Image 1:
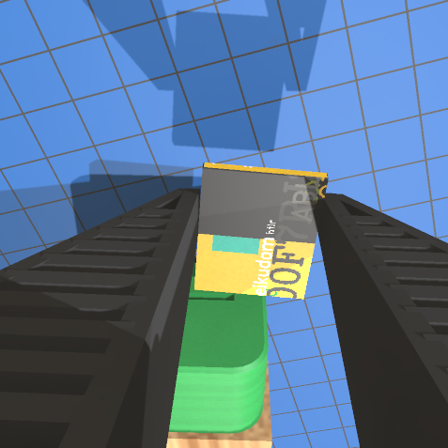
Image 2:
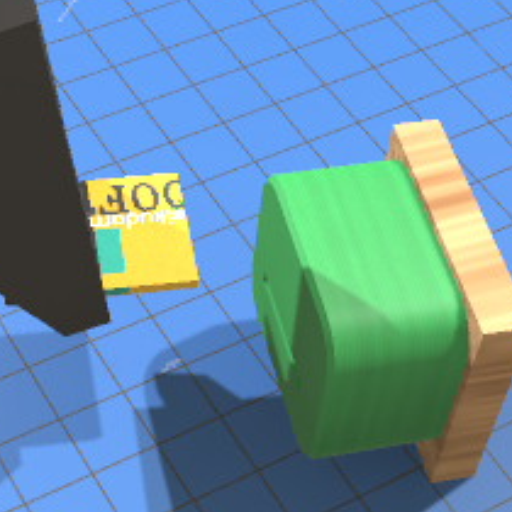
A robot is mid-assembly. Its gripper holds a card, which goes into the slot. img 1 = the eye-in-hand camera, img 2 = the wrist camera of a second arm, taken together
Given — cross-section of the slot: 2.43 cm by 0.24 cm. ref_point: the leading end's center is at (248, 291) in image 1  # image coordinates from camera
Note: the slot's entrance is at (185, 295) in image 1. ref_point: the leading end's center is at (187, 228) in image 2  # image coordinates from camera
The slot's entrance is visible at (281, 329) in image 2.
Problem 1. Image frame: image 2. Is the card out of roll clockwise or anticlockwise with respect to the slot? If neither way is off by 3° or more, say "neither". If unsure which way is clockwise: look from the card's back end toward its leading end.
neither
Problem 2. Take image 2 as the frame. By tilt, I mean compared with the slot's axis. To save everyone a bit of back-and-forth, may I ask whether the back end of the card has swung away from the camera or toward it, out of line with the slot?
Away
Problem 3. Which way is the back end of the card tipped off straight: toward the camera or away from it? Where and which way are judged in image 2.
The back end is tipped away from the camera.
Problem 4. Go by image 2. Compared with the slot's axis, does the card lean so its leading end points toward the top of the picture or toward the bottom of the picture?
Down
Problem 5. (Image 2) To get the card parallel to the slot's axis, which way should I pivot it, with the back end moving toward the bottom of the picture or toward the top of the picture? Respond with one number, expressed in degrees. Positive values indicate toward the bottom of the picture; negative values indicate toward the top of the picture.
2
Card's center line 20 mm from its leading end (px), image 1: (258, 219)
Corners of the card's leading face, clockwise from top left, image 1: (194, 283), (302, 292), (303, 299), (194, 290)
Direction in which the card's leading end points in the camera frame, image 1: [-0.07, 0.83, 0.56]
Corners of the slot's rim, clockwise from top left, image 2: (264, 271), (300, 381), (299, 389), (263, 280)
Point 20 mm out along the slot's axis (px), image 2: (168, 346)
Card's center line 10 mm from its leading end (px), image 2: (129, 234)
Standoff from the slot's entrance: 14.0 mm
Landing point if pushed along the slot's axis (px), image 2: (266, 218)
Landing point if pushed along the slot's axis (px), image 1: (246, 335)
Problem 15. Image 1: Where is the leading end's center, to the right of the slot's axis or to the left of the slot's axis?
Right
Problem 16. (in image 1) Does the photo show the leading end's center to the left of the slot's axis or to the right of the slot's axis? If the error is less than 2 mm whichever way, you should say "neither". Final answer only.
Right
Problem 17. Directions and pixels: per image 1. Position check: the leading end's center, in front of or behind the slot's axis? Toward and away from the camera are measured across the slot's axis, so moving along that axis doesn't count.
In front
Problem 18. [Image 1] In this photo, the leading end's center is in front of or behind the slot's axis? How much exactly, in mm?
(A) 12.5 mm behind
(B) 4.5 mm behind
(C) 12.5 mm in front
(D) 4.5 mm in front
C
